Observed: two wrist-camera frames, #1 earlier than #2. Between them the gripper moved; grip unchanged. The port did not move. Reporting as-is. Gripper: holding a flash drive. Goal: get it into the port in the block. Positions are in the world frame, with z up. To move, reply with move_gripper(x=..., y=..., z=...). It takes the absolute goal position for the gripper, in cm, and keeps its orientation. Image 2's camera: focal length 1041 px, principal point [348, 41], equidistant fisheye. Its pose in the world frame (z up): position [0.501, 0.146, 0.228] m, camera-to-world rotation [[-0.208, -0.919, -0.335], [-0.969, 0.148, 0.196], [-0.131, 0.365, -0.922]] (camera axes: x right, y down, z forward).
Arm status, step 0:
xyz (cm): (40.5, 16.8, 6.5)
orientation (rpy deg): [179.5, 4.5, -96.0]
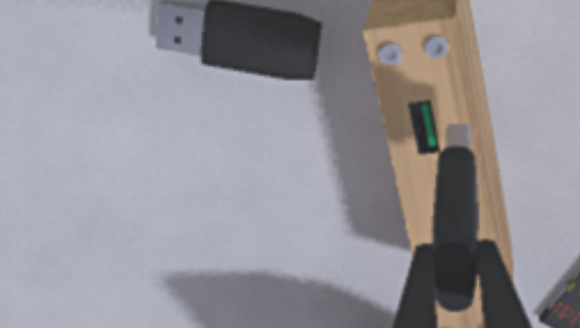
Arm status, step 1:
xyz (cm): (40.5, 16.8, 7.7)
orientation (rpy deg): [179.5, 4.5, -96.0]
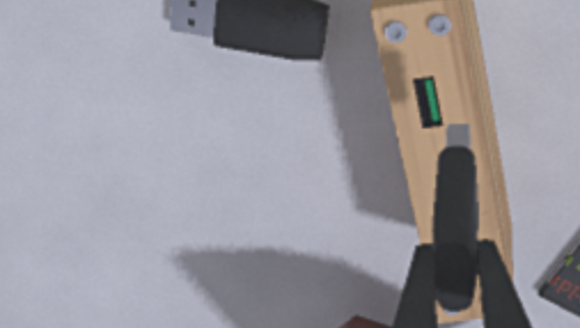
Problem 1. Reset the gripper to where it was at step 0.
move_gripper(x=40.5, y=16.8, z=6.5)
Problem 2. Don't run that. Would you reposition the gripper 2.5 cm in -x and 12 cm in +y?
move_gripper(x=38.0, y=28.8, z=7.7)
